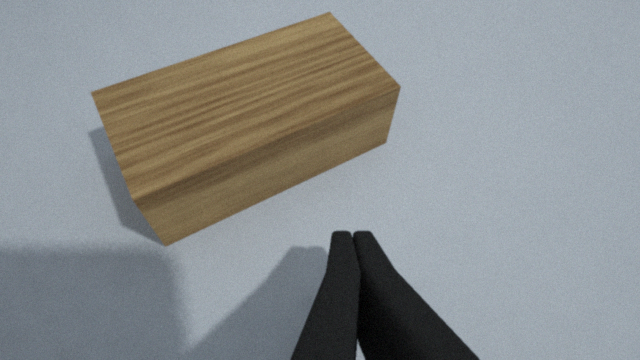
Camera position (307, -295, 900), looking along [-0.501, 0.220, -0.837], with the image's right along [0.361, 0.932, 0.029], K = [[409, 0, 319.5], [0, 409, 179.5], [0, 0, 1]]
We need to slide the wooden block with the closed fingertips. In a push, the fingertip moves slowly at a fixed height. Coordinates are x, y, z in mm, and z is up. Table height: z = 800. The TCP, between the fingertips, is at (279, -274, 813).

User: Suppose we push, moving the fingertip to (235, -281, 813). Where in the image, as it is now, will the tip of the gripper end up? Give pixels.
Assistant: (263, 132)

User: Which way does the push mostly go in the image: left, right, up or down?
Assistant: up

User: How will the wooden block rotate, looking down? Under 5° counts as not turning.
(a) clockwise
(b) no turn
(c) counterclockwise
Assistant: b
